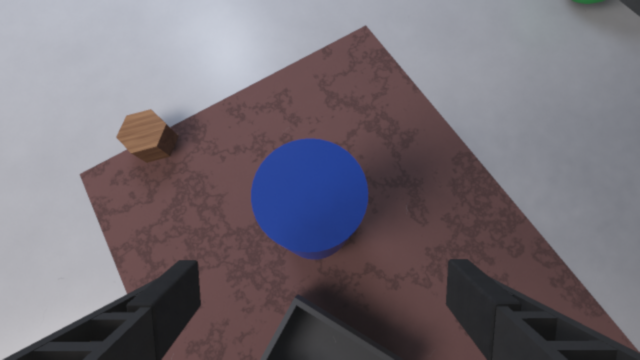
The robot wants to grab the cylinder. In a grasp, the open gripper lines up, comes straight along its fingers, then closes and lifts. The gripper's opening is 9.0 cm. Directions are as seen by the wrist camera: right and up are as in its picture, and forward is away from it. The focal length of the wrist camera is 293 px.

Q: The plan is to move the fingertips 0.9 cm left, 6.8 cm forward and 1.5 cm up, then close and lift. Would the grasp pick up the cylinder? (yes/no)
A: yes
